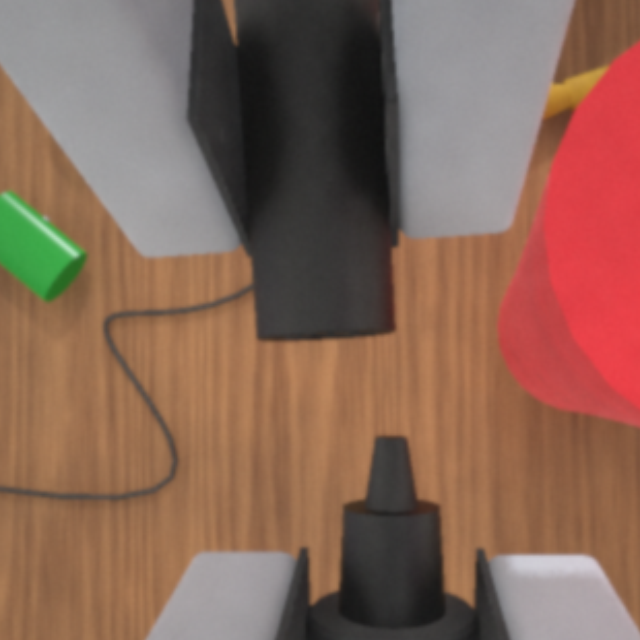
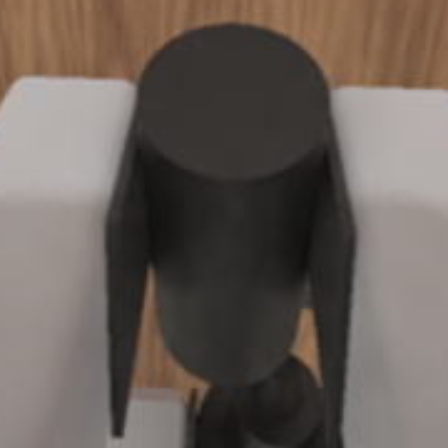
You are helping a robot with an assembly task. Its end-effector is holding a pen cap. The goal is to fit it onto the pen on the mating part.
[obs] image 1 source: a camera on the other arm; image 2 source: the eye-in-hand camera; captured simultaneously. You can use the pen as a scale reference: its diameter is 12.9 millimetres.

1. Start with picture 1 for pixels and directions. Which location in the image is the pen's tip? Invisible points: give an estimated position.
[391, 437]

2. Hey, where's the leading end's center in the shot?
[326, 336]

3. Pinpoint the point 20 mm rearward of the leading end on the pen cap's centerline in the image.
[316, 164]

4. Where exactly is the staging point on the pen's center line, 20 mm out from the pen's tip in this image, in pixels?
[390, 265]

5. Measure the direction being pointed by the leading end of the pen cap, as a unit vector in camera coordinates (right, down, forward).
[0.06, 1.00, 0.07]

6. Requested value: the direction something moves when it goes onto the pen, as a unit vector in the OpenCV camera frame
[0.01, 1.00, 0.04]

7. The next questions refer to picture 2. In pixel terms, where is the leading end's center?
[228, 308]

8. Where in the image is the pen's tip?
[283, 366]

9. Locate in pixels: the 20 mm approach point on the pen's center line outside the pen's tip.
[302, 280]

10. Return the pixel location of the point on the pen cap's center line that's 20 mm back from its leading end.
[230, 212]

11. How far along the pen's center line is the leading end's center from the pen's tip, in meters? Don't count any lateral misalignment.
0.012 m

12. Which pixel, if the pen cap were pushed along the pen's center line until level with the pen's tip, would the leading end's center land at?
[222, 357]

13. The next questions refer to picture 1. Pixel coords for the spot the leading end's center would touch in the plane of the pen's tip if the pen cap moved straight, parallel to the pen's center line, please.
[327, 436]

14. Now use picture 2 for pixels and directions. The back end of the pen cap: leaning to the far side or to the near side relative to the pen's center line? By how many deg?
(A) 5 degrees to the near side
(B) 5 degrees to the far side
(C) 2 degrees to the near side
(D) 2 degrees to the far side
C

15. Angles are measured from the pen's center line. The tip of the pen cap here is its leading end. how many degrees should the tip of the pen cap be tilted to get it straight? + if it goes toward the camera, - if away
+2°

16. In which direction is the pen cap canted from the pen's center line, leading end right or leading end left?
right

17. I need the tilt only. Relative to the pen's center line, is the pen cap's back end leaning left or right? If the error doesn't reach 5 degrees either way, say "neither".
neither

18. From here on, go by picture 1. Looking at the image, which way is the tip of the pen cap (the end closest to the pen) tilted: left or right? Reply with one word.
right

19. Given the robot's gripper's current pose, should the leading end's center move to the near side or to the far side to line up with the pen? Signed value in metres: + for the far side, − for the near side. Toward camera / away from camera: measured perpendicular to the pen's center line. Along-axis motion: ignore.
-0.001

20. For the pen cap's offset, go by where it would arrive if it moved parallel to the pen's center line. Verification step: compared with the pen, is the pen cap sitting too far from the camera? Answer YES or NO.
YES
